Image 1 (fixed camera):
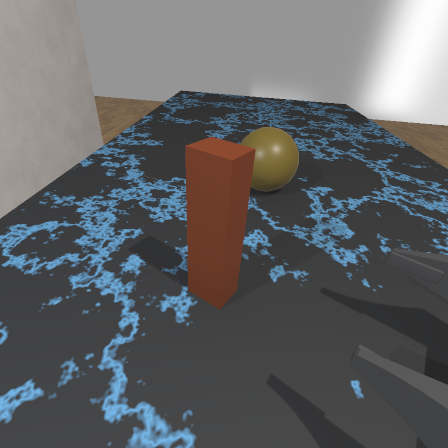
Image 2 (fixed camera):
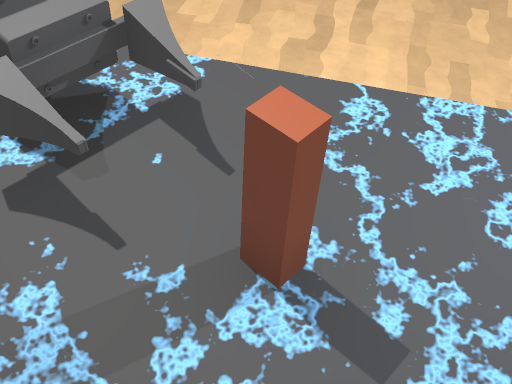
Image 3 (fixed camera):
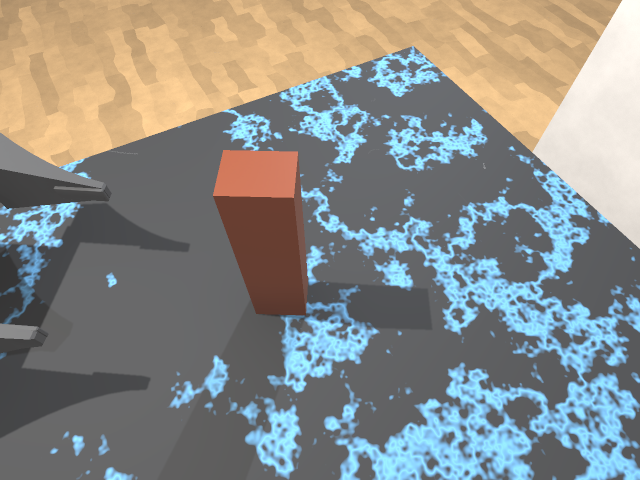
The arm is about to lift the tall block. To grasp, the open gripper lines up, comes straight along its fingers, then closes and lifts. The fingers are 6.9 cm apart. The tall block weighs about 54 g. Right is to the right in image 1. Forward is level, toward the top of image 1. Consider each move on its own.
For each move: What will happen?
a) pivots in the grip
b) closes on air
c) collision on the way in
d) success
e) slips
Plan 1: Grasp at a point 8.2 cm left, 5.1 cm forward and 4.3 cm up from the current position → d
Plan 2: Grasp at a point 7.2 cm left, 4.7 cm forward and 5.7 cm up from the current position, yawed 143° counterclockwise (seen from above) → e
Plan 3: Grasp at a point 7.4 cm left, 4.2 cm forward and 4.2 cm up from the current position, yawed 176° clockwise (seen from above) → d
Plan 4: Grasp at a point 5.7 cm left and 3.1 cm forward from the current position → b
